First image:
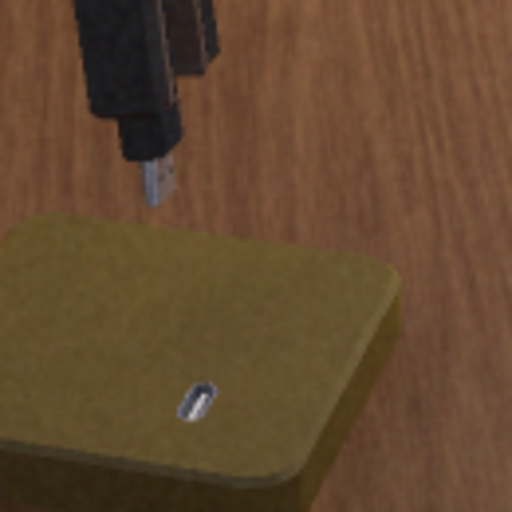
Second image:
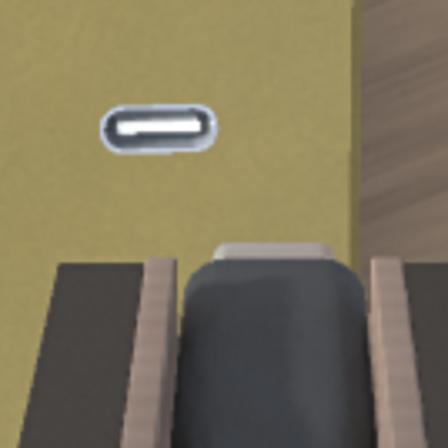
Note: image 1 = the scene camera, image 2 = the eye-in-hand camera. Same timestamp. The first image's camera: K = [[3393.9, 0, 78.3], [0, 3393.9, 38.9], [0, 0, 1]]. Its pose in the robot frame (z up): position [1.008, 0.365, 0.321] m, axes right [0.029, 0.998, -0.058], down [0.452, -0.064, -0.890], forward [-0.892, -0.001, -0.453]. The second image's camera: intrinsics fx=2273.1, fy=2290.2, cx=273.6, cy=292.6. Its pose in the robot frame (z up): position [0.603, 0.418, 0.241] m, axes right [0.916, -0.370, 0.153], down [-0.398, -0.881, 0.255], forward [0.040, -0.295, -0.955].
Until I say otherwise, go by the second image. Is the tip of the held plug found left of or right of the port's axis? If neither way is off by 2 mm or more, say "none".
right
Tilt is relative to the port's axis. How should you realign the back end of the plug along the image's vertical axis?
Tilt it up
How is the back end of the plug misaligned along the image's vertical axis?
Tilted down
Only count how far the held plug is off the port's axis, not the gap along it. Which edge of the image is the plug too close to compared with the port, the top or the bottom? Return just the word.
bottom
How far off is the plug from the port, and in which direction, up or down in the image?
2.3 mm down
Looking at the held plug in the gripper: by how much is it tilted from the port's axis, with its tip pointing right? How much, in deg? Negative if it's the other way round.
8.7
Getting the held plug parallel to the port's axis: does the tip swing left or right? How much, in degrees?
left, 8.7 degrees
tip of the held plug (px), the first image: (160, 197)
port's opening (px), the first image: (197, 401)
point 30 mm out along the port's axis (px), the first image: (188, 216)
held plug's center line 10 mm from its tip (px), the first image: (150, 127)
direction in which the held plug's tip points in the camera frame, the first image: [0.14, 0.95, 0.27]
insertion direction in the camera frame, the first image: [0.06, 0.89, 0.45]
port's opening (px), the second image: (159, 128)
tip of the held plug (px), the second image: (274, 258)
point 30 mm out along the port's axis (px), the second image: (204, 210)
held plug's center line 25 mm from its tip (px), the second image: (274, 427)
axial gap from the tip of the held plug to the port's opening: 35.0 mm
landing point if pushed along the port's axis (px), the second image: (209, 155)
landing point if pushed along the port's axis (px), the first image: (172, 415)
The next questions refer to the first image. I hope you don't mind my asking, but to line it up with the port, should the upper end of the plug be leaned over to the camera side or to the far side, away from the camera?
Camera side
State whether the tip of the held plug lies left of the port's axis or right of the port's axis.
left
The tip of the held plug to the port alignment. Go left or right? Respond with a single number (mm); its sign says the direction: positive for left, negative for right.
-3.6
